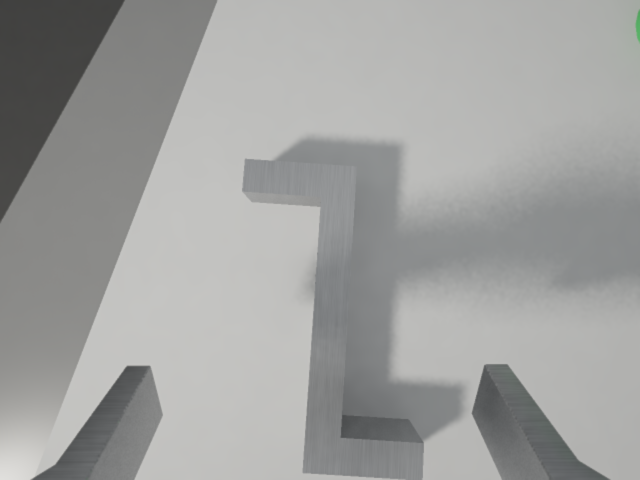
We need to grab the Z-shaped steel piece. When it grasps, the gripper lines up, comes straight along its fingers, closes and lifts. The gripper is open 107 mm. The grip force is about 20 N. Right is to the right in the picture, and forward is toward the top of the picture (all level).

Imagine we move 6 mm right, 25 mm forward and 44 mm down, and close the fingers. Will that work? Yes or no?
Yes
